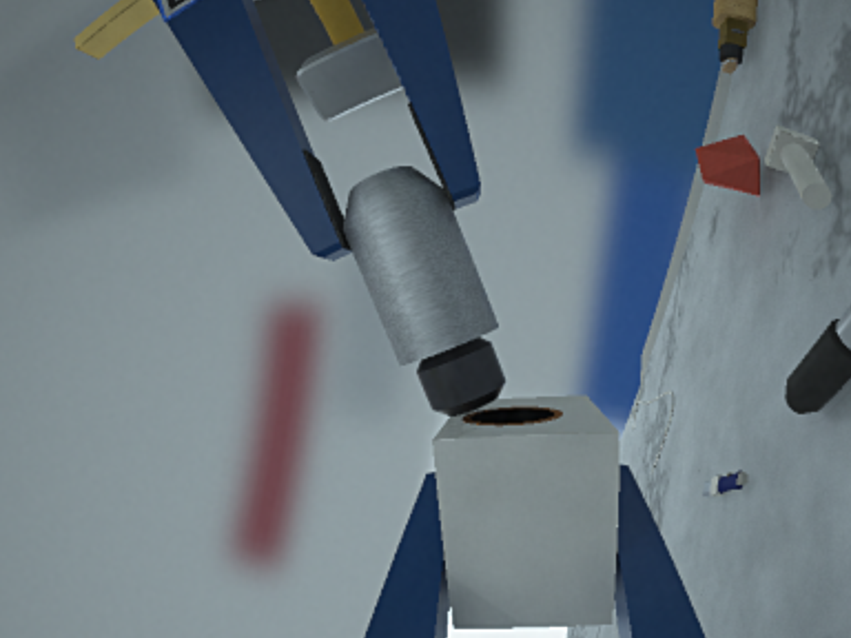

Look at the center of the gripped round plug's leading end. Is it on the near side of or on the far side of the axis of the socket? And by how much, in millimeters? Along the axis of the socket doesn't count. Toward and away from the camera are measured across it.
Can't tell exactly from this view: probably between 0 mm and 12 mm to the far side. A closer look or another angle would help.

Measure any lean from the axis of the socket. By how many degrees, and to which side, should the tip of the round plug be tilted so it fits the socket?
16.8° to the left
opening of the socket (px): (512, 415)
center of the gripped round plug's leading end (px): (472, 405)
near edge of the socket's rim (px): (514, 423)
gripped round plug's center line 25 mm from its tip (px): (429, 297)
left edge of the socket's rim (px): (470, 418)
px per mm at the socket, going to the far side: 0.9
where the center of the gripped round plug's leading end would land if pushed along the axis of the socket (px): (473, 415)
